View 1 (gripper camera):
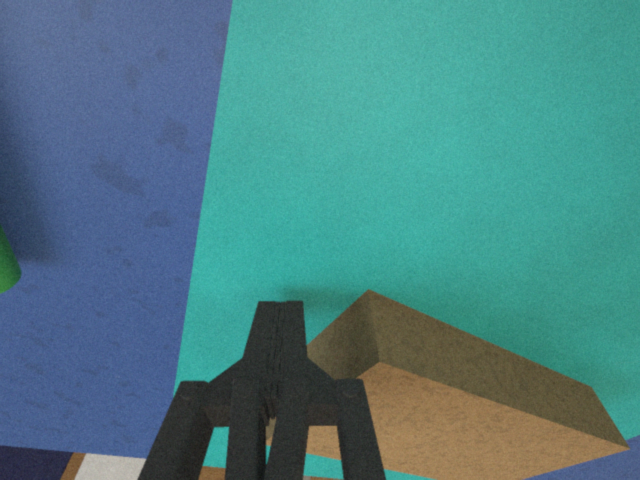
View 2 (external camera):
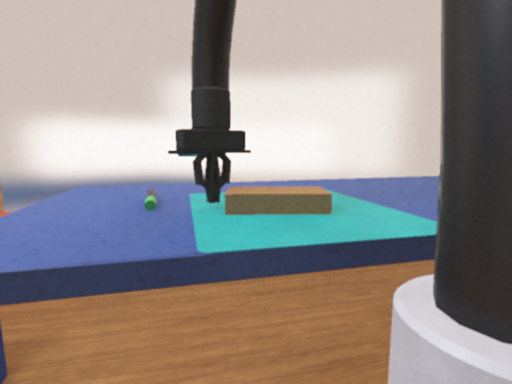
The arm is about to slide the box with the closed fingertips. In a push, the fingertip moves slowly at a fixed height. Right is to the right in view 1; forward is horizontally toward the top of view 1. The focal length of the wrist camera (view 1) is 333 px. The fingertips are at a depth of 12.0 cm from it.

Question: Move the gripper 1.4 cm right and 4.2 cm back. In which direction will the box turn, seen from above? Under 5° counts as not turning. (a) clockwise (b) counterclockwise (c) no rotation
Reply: b
